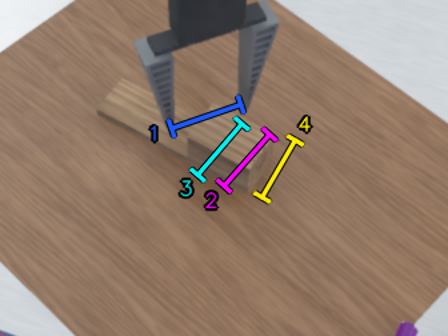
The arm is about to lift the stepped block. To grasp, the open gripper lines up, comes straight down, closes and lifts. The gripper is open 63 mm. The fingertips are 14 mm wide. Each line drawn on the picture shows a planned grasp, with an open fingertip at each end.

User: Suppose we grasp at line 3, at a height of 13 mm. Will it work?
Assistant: Yes
